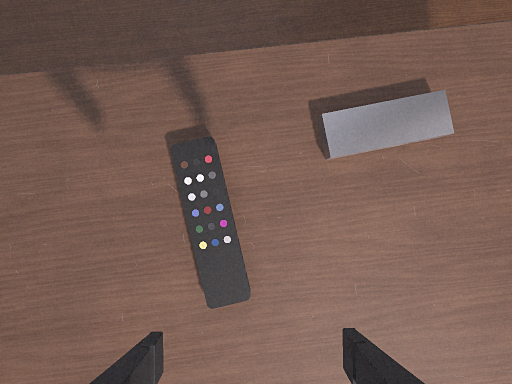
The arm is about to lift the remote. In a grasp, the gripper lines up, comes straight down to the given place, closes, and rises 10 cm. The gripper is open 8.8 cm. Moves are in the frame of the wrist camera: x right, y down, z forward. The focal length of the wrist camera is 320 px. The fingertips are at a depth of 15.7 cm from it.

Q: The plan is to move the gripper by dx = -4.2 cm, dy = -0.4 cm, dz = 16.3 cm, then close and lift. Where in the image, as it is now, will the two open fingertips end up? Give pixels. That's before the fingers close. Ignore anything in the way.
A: (168, 266) and (256, 265)

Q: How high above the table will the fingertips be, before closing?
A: 0.6 cm

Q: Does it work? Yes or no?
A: Yes

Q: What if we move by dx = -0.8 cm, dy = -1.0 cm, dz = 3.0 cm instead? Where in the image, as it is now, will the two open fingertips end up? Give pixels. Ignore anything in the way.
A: (165, 309) and (315, 306)

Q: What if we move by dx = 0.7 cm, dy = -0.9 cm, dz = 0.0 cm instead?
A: (178, 333) and (357, 329)
